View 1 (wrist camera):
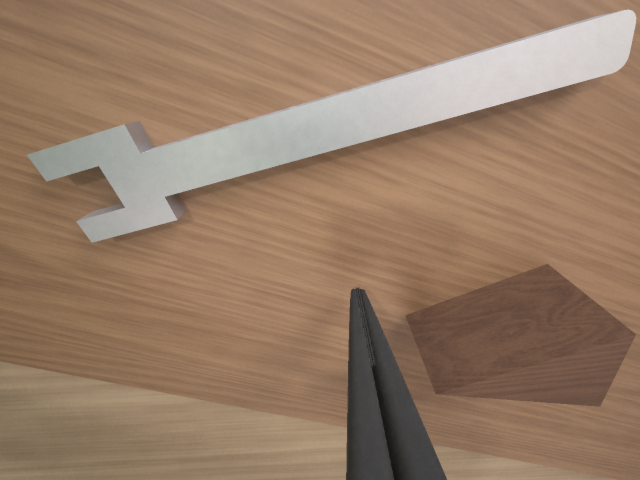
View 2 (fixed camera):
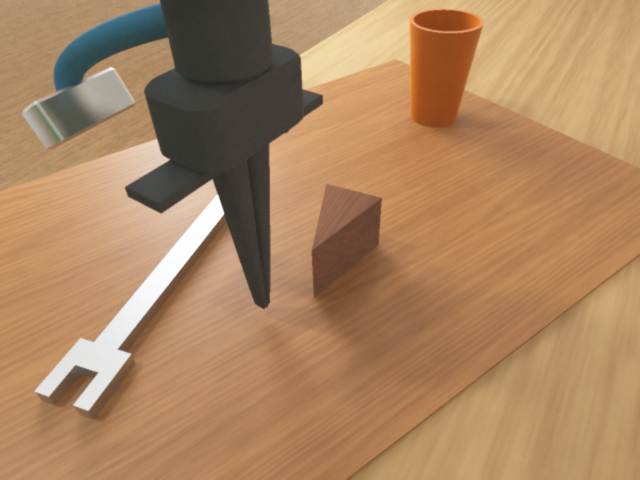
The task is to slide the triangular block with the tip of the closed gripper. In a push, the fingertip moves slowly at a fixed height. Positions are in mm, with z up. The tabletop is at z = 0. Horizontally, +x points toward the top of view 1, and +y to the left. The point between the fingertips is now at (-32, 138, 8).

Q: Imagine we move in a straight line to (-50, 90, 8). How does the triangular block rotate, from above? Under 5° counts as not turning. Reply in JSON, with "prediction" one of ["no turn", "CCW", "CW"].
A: {"prediction": "CCW"}

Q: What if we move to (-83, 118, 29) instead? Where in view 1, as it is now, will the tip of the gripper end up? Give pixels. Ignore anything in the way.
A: (395, 405)

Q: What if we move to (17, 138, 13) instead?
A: (366, 199)

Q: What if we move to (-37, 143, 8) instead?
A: (345, 303)

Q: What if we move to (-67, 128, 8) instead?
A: (371, 346)

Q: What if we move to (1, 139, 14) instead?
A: (361, 239)
